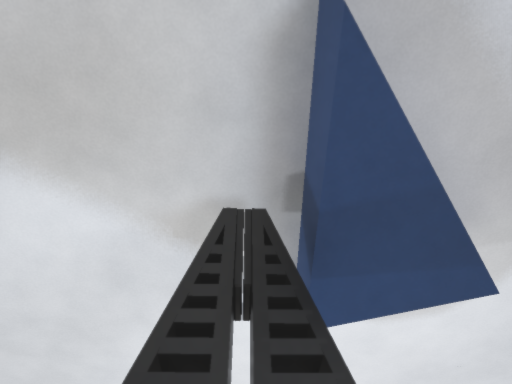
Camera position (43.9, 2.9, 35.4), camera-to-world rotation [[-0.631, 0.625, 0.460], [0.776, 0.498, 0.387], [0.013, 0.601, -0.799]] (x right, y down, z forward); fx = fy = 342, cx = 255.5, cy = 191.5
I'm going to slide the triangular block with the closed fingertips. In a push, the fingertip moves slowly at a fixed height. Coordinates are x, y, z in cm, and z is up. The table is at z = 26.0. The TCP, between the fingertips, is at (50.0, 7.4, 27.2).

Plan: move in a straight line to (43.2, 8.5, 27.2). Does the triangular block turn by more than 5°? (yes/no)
yes
